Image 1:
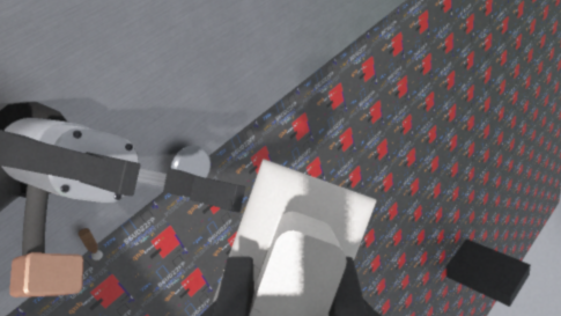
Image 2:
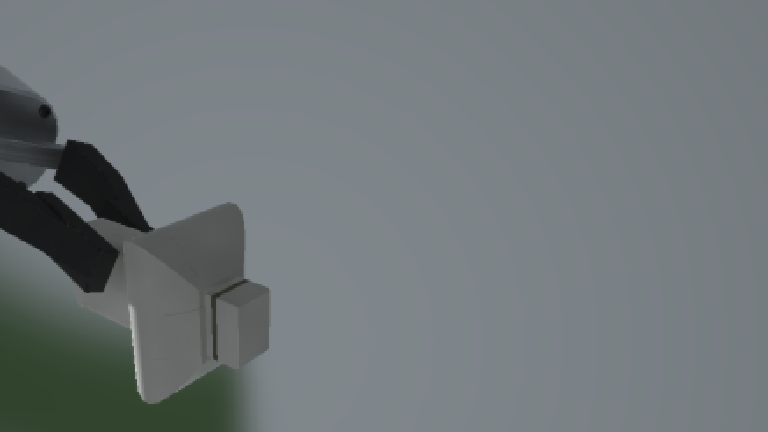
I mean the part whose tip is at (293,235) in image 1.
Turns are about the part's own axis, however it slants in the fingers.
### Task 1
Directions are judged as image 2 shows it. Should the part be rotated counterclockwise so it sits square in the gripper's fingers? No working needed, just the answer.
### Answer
no
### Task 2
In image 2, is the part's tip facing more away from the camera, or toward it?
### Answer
toward
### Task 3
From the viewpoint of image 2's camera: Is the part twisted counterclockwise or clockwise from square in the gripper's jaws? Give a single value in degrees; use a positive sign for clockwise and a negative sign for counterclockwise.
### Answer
-20
